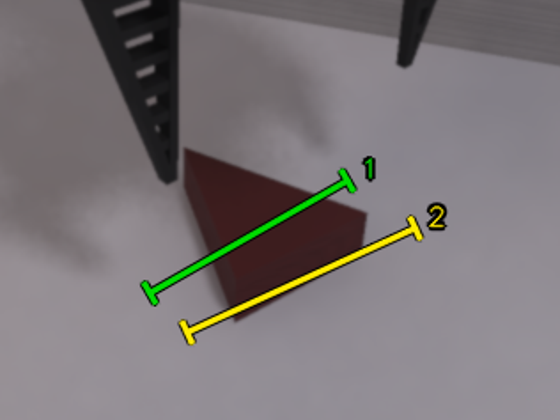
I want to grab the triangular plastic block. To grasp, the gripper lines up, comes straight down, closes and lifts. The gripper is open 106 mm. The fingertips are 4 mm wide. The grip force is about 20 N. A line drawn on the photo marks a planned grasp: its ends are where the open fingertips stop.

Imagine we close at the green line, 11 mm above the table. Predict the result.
It's held firmly, and lifts cleanly.
